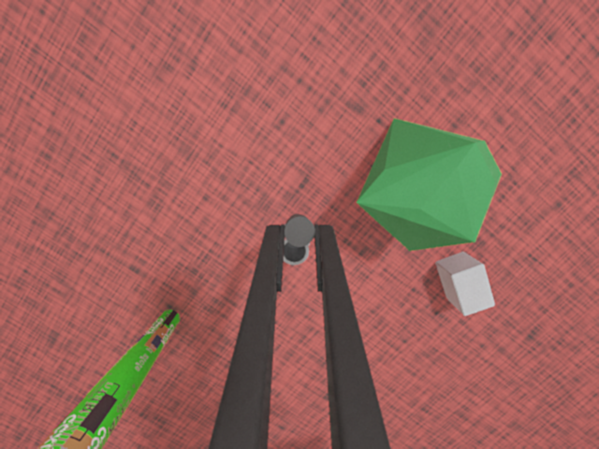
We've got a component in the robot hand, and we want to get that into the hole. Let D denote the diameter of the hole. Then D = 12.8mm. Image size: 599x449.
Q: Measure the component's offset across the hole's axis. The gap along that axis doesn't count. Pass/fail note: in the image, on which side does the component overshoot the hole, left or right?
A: Right
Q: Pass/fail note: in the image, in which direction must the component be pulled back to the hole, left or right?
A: Left
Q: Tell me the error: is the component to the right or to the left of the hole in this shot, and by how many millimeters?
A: To the right, 1 millimeter
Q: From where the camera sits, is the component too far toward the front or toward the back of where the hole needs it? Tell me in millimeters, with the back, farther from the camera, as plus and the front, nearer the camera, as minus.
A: -18 mm
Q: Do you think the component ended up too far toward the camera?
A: Yes
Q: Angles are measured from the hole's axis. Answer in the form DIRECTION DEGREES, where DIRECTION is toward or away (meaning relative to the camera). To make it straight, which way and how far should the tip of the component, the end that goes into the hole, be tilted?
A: toward 5
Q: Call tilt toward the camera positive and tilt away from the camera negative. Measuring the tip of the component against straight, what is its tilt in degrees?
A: -5°
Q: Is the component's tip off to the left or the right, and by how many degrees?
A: The left, 3°
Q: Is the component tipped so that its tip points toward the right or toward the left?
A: Its tip points toward the left.
